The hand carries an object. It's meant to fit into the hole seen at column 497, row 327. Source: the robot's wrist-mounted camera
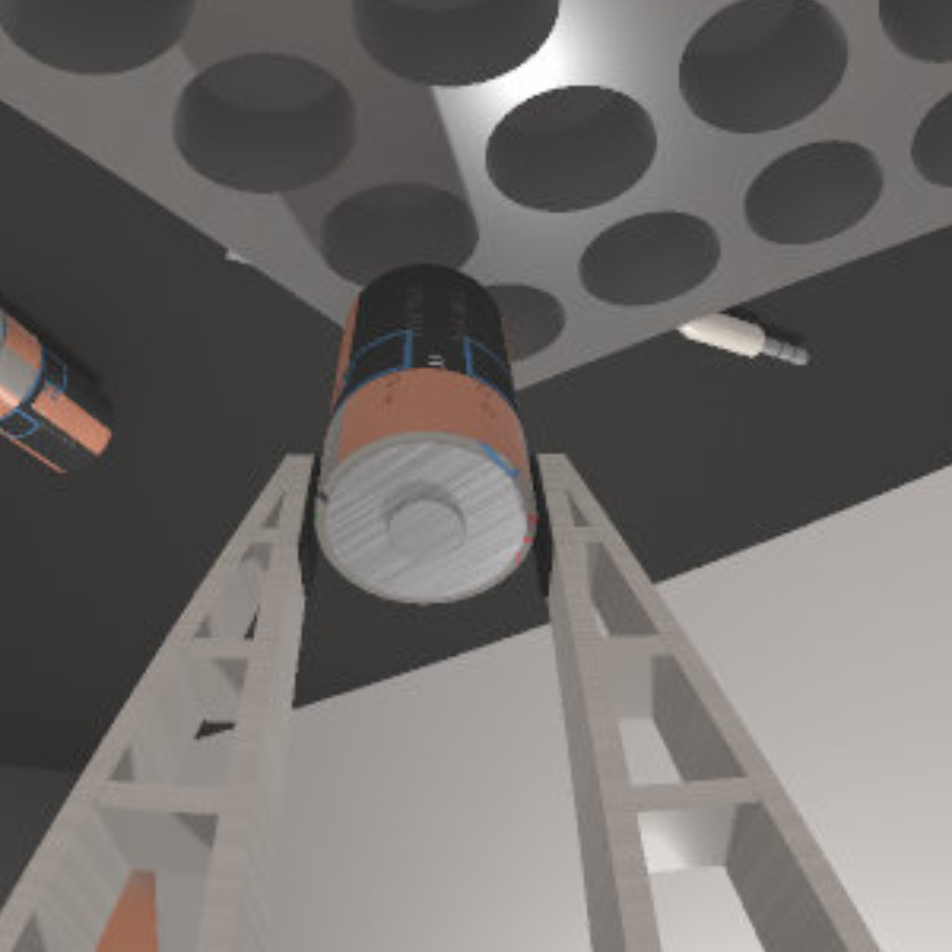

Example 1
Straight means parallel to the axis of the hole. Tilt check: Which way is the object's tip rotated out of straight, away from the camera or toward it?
The tip is rotated 28° away from the camera.
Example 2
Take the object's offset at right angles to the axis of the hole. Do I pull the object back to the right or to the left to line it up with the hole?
right
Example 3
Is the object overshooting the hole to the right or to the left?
left
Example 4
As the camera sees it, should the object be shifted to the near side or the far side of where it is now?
the far side
